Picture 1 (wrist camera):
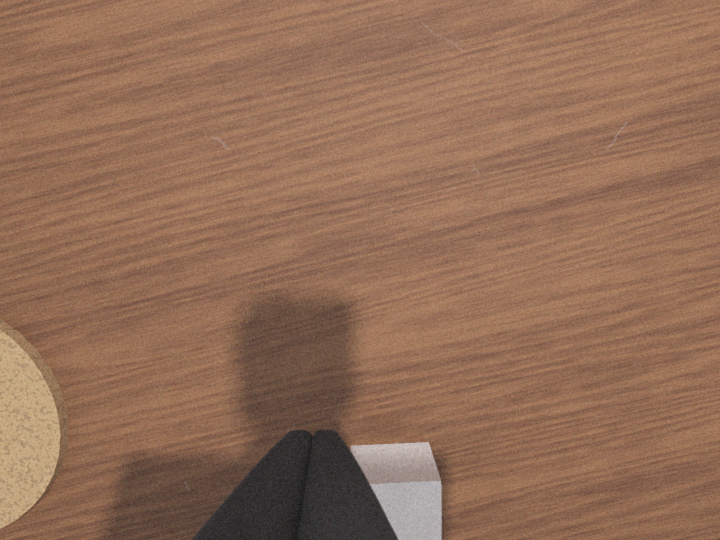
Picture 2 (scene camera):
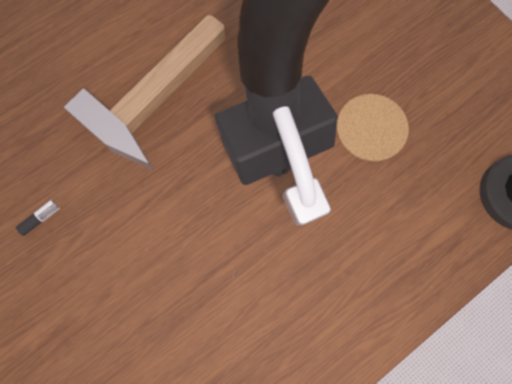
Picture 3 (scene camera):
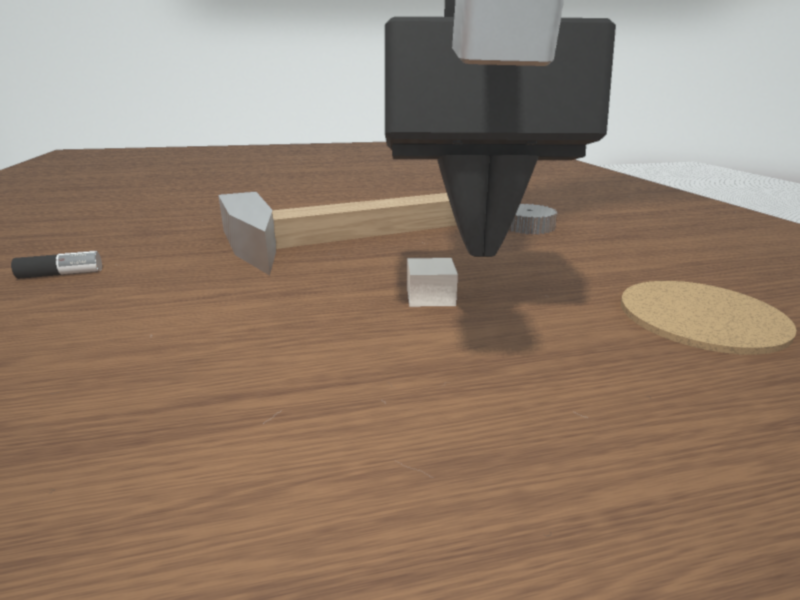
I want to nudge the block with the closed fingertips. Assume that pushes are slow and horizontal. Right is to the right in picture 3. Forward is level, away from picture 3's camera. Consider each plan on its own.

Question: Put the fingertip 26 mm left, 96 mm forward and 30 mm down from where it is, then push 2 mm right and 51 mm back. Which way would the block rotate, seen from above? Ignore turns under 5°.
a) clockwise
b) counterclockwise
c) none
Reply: c

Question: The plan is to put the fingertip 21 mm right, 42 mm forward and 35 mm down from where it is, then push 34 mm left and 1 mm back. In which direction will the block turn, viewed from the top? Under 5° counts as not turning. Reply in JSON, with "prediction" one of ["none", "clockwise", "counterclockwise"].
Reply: {"prediction": "none"}

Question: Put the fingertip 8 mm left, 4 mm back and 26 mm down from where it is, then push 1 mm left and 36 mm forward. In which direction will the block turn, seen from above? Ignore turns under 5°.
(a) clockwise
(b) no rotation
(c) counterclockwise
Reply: c

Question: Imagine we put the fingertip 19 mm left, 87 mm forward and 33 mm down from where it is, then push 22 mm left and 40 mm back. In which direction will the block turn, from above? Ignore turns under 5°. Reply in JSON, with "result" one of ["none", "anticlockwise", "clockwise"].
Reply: {"result": "anticlockwise"}

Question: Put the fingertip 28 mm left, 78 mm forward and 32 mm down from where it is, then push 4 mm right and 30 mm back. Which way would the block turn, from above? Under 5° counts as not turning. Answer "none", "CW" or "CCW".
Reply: none

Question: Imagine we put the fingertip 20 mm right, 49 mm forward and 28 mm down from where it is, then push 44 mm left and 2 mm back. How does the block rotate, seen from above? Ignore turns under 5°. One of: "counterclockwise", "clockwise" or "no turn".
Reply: counterclockwise
